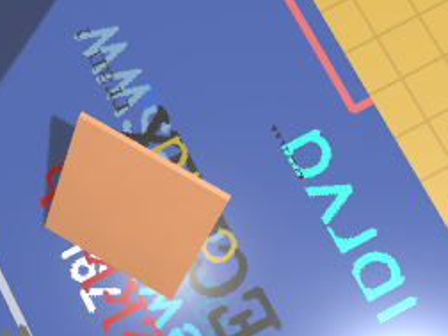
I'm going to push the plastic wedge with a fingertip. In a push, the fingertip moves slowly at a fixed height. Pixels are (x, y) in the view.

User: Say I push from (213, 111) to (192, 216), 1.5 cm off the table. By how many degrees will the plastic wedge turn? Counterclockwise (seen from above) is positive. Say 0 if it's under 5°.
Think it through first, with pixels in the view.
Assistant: In the view, it goes mostly down.
The center of mass is at (139, 201).
The push's line passes right of the center of mass.
Pushing down, right of the center of mass, turns it clockwise.
Answer: -28
